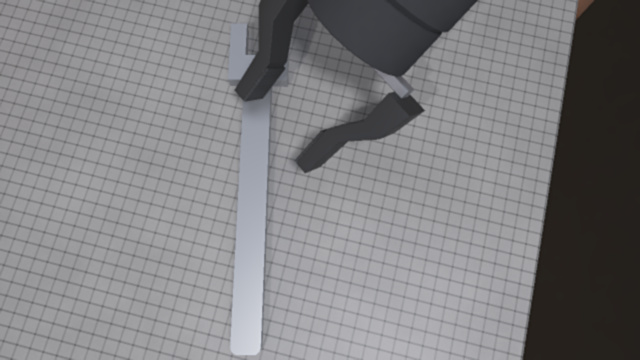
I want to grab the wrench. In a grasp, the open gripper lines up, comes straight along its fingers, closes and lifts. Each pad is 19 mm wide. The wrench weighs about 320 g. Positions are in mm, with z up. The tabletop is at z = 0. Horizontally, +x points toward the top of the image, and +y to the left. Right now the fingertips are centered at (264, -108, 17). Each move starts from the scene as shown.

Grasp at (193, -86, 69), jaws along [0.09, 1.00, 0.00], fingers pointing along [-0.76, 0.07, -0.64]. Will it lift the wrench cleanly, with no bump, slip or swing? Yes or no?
No

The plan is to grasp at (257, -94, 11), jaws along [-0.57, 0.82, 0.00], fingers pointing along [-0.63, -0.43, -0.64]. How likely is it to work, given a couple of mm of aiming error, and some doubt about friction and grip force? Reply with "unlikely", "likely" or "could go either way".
unlikely

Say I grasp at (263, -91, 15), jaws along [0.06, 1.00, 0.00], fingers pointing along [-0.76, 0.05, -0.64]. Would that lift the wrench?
Yes

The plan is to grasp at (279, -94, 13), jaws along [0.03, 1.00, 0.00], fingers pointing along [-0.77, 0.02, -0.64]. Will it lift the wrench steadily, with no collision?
Yes.
